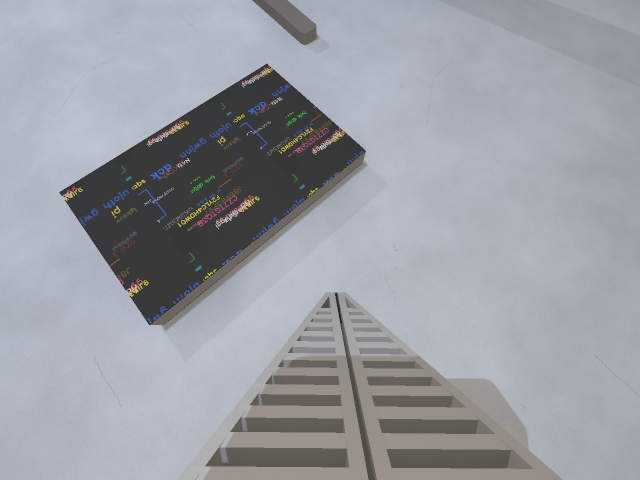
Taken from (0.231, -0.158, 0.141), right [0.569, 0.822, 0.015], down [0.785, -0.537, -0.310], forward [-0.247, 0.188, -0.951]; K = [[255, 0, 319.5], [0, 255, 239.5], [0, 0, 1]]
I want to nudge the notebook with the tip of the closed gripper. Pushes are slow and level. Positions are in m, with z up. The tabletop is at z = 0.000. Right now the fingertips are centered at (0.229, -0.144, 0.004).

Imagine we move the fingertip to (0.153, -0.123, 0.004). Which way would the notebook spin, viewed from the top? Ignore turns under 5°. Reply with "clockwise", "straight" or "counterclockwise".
counterclockwise
